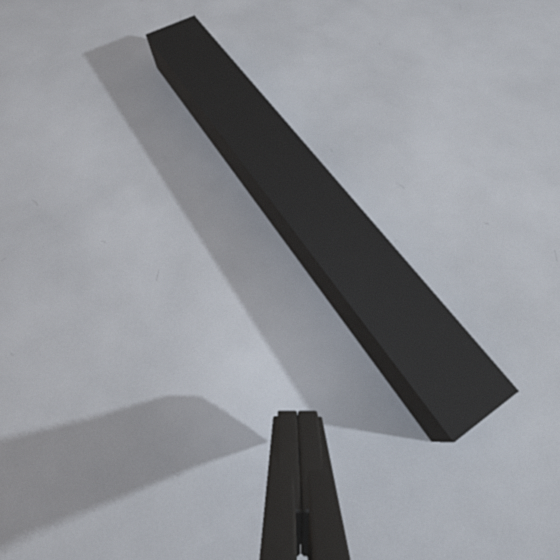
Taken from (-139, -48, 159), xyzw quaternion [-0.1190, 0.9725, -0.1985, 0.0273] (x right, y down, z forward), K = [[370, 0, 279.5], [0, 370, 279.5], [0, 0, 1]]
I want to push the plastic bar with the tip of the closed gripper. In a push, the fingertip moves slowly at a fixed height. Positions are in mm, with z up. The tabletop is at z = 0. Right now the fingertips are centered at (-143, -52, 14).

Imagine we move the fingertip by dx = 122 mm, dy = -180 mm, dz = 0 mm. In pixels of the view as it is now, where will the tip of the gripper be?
(161, 51)

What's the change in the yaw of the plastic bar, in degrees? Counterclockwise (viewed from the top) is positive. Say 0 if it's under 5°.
0
